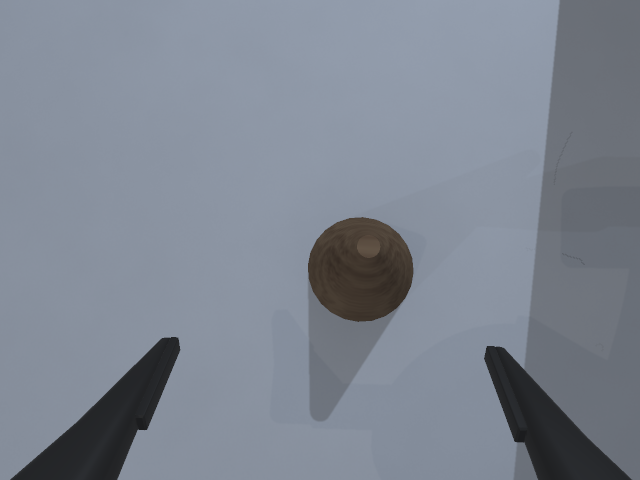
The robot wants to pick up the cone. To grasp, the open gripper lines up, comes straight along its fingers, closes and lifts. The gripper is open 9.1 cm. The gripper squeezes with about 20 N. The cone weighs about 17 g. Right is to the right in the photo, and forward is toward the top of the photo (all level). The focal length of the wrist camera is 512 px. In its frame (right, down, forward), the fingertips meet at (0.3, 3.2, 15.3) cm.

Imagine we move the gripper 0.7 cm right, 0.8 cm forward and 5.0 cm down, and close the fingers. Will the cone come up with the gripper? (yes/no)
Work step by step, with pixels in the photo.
Open fingertips: (234, 323) and (463, 330)
Their height above the table: 0.5 cm
Way in: clear.
Between the pads: nothing. They close 0.3 cm short of it.
Answer: no
